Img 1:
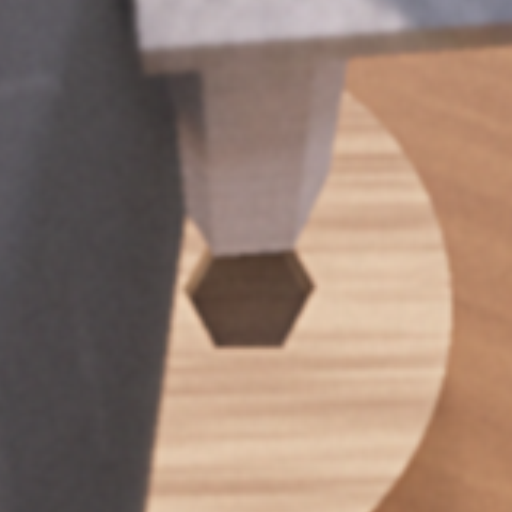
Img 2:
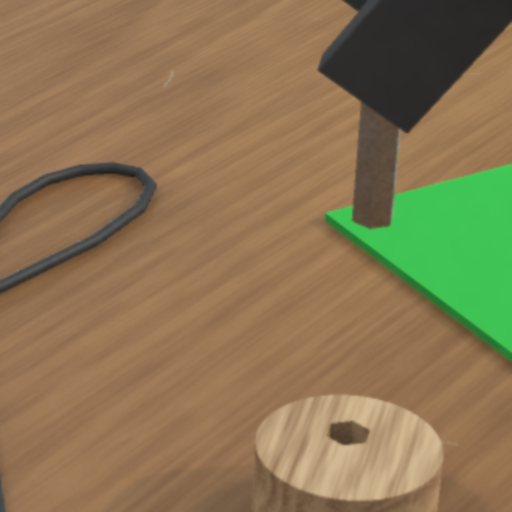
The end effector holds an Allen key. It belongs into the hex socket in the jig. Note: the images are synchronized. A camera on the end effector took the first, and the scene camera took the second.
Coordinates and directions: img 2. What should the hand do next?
Twist the Allen key 4° clockwise, as seen from its back end. Shift the Allen key 0.10 cm left. Then slide it straight in.
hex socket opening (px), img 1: (249, 287)
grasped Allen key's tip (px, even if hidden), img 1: (249, 182)
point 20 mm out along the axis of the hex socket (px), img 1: (251, 239)
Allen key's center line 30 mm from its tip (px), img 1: (252, 46)
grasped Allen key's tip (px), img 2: (372, 220)
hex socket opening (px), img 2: (348, 433)
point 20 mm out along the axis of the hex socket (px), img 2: (356, 340)
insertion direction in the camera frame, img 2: [-0.05, 0.87, 0.49]
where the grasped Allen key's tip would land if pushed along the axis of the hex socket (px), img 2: (353, 434)
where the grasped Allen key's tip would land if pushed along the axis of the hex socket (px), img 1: (245, 305)

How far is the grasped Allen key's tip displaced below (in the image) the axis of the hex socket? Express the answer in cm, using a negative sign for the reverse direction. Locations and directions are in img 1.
0.11

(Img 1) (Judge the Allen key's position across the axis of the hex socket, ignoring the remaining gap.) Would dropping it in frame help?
No
